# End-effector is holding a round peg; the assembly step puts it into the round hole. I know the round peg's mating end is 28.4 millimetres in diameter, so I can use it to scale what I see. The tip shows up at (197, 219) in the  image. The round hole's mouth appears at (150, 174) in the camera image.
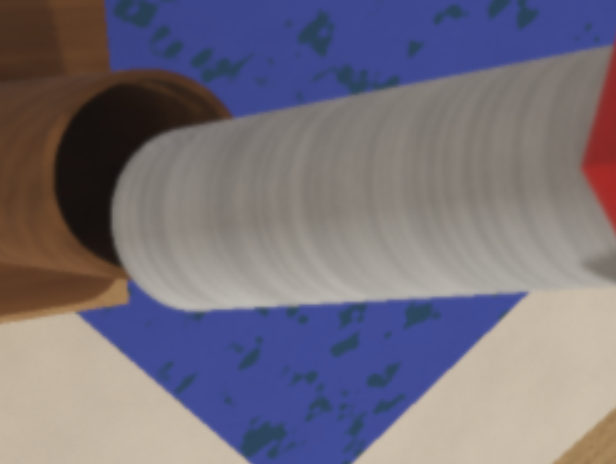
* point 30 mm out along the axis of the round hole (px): (240, 176)
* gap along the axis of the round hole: 5.7 mm
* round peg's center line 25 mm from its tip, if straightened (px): (275, 224)
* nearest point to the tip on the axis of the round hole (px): (166, 175)

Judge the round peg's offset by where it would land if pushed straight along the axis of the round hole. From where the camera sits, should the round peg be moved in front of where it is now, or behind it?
in front

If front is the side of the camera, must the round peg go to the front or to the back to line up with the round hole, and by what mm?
To the front, 5.4 mm.

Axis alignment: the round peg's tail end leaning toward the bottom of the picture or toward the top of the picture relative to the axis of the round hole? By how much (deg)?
6° up

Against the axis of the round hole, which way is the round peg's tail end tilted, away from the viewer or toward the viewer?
away
